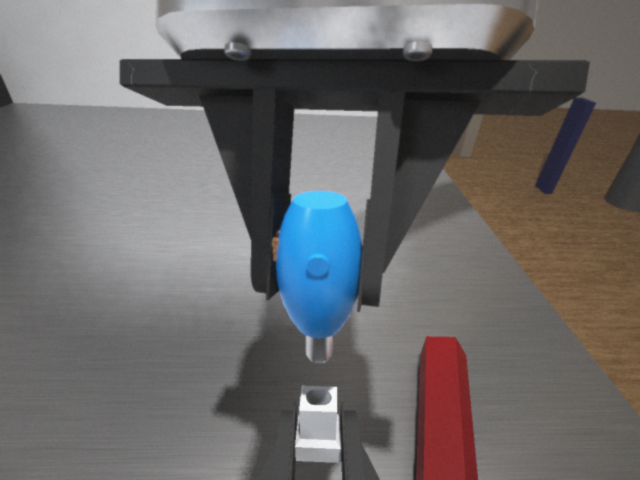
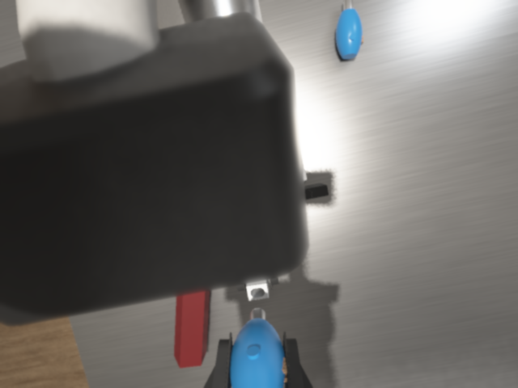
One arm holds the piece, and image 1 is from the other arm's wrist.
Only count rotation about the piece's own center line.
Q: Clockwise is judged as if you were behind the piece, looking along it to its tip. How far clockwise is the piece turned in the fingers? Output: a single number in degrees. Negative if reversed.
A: -9
